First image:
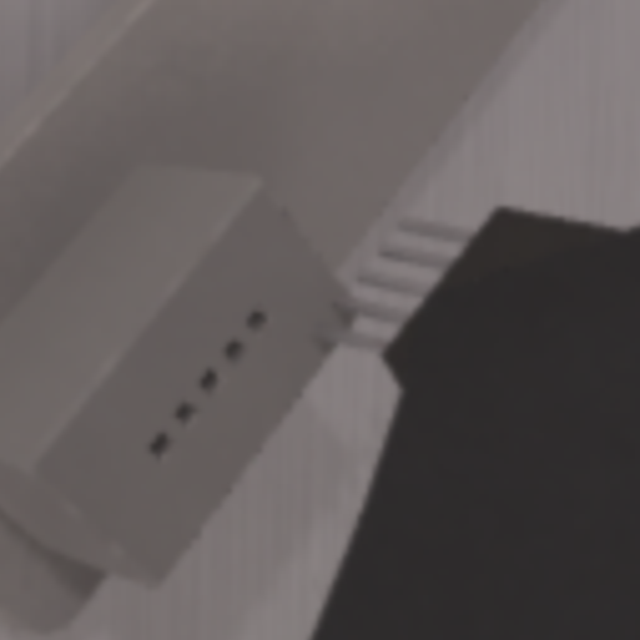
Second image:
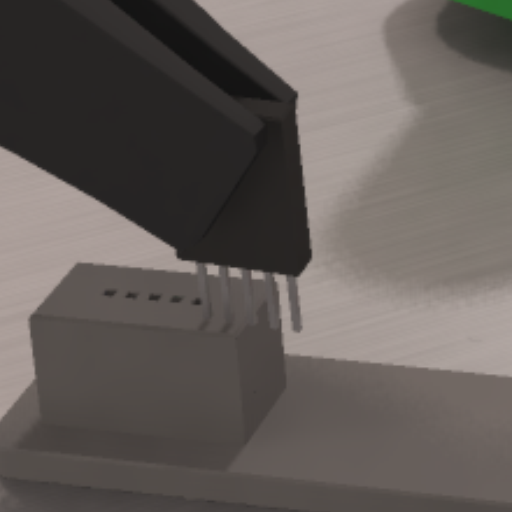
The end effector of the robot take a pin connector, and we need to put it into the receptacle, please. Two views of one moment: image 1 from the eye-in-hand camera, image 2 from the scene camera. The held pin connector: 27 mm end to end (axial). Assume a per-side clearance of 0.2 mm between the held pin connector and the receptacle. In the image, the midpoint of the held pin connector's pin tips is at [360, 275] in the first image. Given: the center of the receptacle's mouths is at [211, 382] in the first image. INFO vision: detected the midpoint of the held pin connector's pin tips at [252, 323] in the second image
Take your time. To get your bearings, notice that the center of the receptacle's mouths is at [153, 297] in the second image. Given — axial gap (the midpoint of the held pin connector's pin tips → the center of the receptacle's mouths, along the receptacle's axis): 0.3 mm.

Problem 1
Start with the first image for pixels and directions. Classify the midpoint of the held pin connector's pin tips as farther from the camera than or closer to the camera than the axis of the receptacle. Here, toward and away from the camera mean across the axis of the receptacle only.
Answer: farther
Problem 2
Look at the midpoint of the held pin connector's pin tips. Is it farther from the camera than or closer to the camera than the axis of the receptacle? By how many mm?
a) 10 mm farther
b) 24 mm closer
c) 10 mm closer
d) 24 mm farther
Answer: a
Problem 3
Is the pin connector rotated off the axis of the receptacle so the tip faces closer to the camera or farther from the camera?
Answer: closer
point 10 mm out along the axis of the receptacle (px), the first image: [315, 407]
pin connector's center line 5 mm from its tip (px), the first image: [415, 288]
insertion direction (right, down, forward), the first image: [-0.76, -0.12, 0.64]
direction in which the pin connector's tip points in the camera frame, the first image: [-0.81, -0.18, 0.56]
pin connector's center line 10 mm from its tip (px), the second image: [242, 242]
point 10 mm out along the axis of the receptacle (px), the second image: [144, 212]
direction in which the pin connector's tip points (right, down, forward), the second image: [0.04, 0.83, 0.56]
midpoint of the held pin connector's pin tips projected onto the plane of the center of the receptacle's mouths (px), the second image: [252, 325]
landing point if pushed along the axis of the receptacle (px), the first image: [357, 275]
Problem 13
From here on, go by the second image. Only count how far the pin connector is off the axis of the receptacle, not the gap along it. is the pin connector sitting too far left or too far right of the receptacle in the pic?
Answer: too far right
